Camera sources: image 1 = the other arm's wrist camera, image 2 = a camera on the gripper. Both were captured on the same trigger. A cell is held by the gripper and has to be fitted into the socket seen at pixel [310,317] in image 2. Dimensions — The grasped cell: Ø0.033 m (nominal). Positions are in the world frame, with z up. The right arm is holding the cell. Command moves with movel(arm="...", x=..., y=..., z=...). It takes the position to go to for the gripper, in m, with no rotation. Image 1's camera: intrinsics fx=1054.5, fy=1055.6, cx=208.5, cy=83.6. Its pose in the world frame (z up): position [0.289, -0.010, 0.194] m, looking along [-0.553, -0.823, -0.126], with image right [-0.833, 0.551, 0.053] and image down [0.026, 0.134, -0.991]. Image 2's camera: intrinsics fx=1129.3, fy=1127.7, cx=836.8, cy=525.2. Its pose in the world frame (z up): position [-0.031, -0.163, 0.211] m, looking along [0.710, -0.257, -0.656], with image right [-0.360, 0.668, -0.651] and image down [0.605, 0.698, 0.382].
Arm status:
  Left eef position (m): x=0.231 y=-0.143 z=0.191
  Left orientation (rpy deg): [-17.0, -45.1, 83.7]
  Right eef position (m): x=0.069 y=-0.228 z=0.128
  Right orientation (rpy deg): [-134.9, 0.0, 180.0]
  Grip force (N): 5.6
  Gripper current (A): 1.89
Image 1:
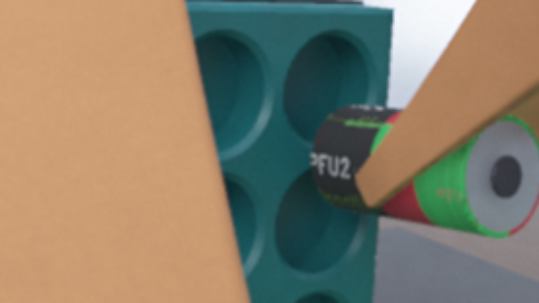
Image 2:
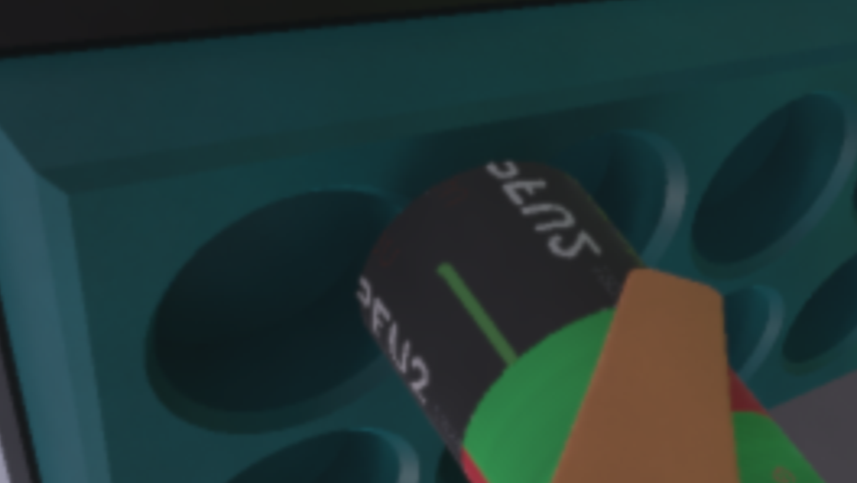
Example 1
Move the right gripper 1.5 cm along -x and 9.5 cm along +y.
movel(arm="right", x=0.054, y=-0.133, z=0.128)
